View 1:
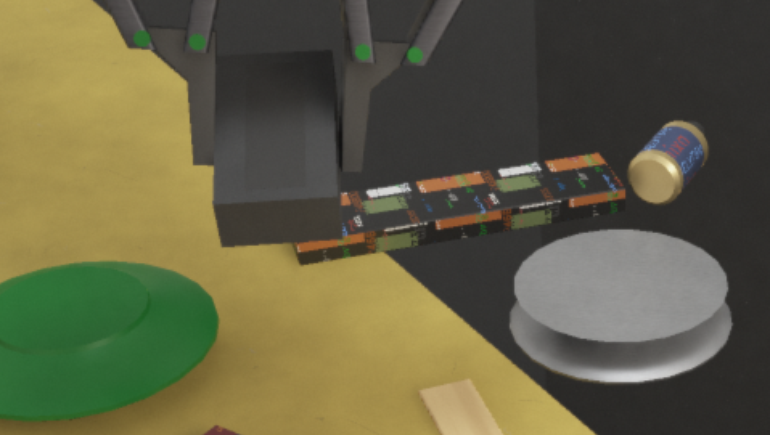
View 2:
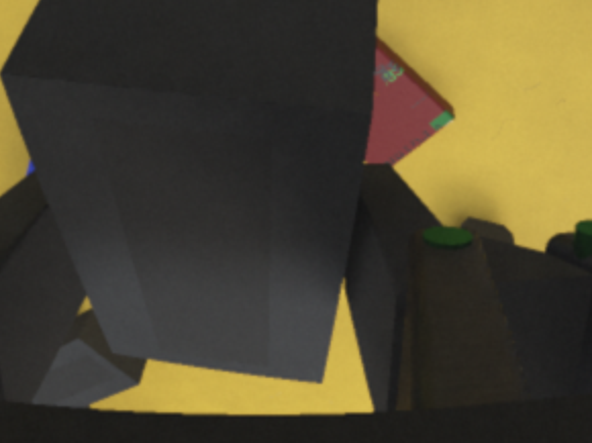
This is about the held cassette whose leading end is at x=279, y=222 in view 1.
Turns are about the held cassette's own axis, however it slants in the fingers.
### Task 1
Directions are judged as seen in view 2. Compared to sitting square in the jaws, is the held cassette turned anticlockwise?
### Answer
No

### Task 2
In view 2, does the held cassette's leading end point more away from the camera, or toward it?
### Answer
Away
